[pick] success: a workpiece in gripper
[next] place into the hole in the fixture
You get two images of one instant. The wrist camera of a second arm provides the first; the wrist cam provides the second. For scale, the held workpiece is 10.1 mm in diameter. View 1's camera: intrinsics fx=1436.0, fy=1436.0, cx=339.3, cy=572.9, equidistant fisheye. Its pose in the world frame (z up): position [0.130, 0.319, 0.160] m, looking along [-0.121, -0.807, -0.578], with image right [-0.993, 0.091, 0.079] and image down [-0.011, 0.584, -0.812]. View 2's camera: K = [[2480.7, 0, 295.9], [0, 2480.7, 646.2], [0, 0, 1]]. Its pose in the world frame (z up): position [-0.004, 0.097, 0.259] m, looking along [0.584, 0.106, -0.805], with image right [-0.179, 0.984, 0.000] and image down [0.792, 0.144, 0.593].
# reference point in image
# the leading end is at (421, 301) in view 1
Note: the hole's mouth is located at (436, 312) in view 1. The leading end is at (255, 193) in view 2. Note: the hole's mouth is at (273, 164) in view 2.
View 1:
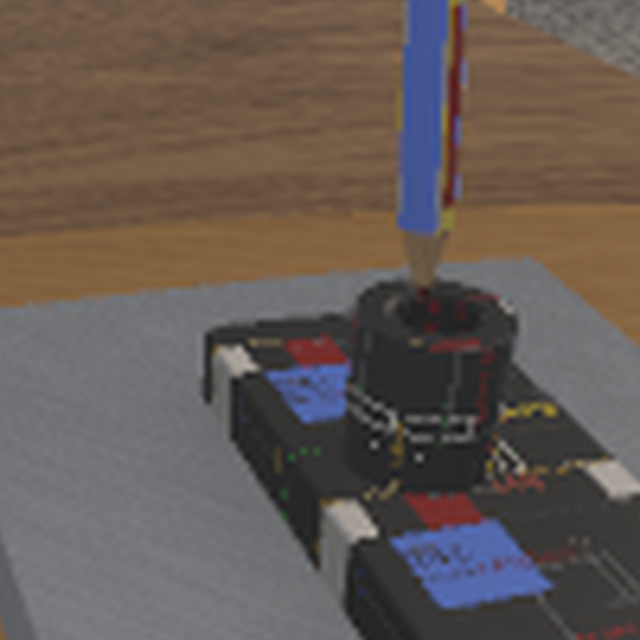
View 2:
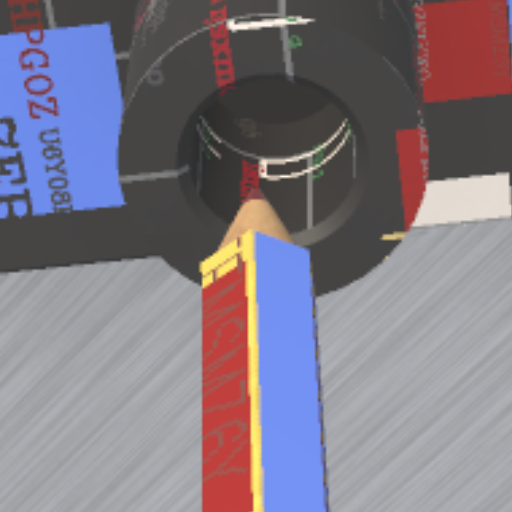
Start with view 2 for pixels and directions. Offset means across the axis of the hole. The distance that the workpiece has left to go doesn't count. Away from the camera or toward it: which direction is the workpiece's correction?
Toward the camera.
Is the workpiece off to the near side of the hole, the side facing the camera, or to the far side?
far
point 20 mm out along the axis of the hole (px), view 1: (450, 196)
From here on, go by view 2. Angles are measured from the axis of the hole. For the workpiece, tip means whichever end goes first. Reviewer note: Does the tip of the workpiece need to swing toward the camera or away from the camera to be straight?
The tip needs to swing 4° away from the camera.
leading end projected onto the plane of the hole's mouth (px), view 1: (421, 308)
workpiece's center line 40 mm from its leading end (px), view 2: (265, 472)
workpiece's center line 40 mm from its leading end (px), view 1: (433, 66)
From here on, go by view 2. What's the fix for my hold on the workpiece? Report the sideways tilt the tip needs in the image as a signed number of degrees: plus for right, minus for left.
2°
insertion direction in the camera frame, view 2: [0.00, -0.59, 0.80]
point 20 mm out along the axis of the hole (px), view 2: (271, 274)
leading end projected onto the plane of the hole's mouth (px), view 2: (256, 187)
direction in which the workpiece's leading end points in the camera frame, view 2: [-0.03, -0.65, 0.76]
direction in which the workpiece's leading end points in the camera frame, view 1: [-0.02, 0.78, 0.62]
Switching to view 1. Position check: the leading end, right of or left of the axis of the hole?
left
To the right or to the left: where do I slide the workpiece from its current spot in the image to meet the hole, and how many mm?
To the right, 2.5 mm
